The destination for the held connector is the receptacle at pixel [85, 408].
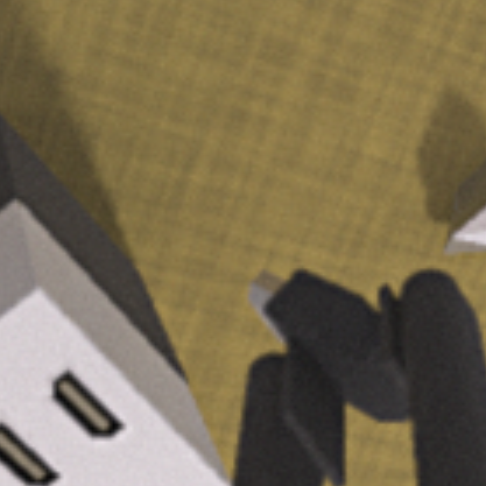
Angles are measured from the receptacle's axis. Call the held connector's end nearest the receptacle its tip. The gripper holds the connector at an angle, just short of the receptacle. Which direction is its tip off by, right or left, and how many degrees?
Left, 19 degrees

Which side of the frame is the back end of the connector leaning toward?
Right

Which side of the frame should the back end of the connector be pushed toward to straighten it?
Left

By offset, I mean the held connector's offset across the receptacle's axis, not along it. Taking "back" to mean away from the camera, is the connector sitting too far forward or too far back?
too far forward

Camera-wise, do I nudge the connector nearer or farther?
farther

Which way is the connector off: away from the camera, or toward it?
toward

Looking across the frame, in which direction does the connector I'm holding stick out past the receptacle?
To the right.

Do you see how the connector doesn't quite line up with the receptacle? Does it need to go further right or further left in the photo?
It needs to go further left.

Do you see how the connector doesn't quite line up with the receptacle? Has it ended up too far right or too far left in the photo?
It's ended up too far right.
